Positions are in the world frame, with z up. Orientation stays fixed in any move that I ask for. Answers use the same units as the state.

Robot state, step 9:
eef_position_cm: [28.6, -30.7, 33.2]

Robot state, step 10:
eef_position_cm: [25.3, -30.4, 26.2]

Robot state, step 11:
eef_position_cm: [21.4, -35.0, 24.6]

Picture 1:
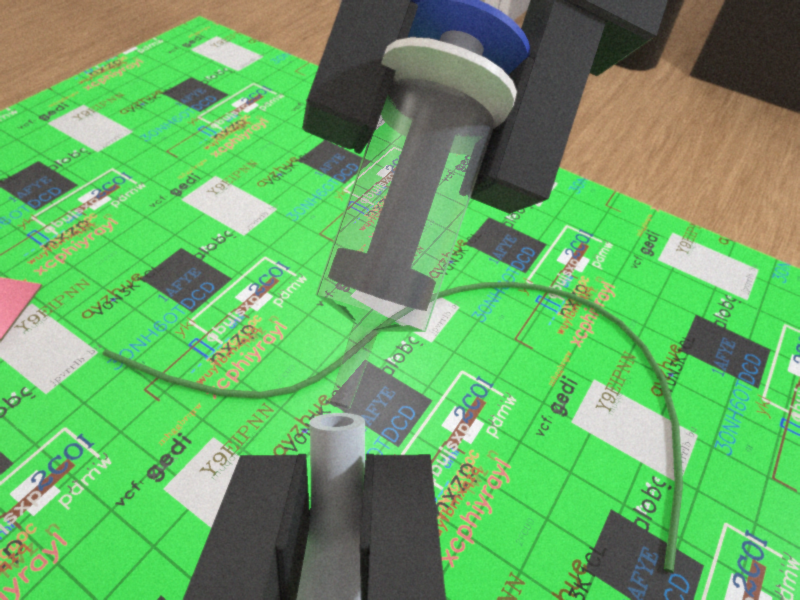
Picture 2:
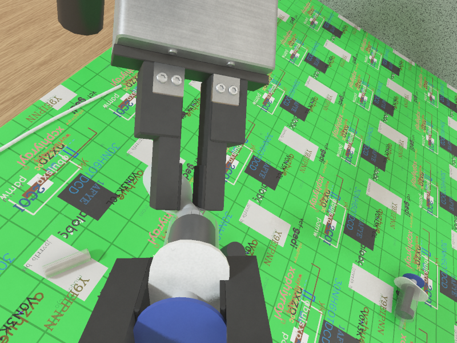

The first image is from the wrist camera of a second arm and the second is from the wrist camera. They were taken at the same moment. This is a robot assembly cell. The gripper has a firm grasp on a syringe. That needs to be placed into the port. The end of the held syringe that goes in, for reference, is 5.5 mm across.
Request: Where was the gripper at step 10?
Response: [25.3, -30.4, 26.2]
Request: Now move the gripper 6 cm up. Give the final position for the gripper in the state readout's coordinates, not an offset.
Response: [21.4, -35.0, 30.6]
